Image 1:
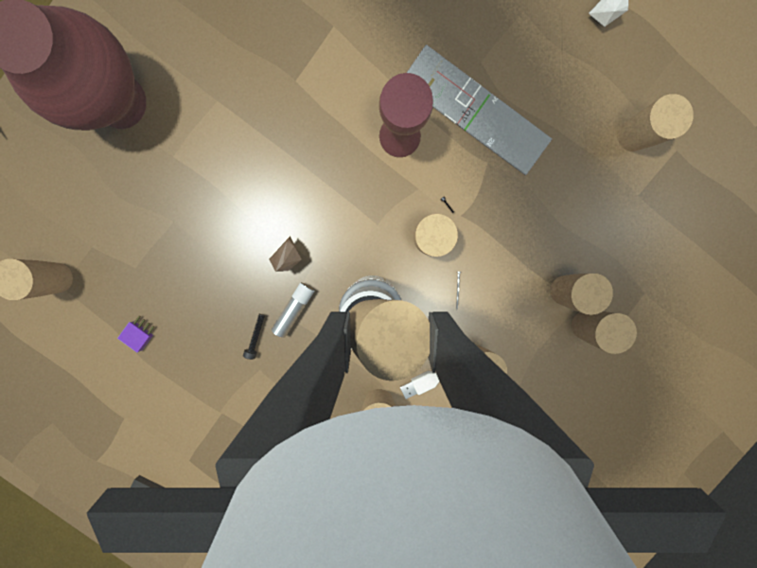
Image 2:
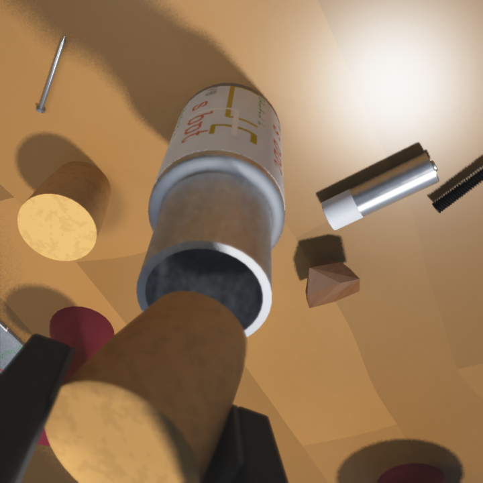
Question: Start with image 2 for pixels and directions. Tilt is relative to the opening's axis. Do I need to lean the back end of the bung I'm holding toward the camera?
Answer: No.

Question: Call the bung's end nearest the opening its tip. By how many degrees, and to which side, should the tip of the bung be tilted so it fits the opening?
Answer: 17.6° to the left

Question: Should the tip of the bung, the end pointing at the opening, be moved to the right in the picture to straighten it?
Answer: No

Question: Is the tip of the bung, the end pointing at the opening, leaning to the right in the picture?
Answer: Yes

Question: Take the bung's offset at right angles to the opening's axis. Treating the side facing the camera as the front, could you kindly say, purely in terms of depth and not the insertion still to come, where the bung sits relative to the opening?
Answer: Behind it

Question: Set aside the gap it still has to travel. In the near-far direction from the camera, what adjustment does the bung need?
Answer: Move it nearer the camera.
